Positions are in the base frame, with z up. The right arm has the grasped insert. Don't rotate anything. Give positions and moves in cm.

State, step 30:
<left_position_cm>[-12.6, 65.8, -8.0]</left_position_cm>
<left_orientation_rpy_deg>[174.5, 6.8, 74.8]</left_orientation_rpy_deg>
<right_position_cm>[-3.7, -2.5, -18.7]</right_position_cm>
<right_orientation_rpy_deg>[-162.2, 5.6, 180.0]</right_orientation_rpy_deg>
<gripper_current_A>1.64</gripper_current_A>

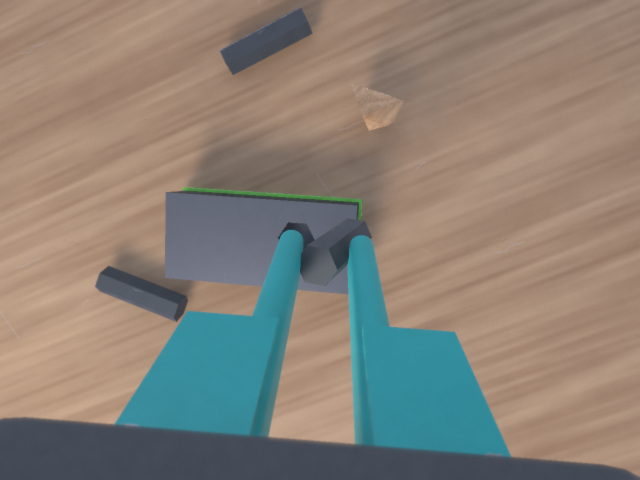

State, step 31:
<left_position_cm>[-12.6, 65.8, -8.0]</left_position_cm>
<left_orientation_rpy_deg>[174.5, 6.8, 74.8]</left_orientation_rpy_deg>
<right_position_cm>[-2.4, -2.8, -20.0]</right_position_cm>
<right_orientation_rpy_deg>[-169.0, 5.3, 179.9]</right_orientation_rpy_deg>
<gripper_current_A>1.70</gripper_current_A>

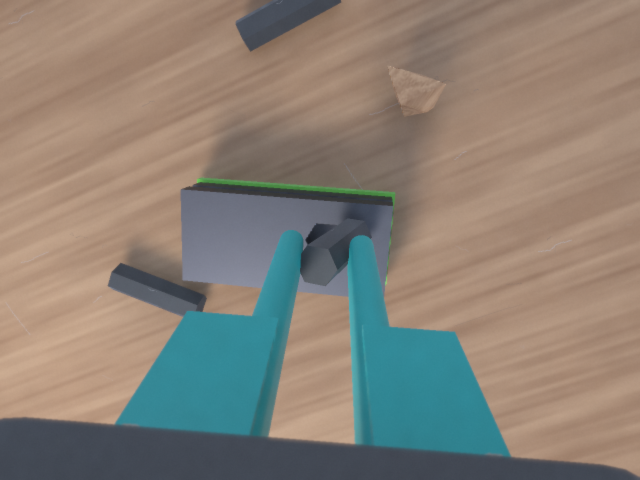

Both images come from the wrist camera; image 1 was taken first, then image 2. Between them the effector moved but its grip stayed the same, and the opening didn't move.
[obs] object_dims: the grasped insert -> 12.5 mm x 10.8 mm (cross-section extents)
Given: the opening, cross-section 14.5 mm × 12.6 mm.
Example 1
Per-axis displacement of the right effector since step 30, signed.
[1.3, -0.3, -1.3]
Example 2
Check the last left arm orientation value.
[174.5, 6.8, 74.8]
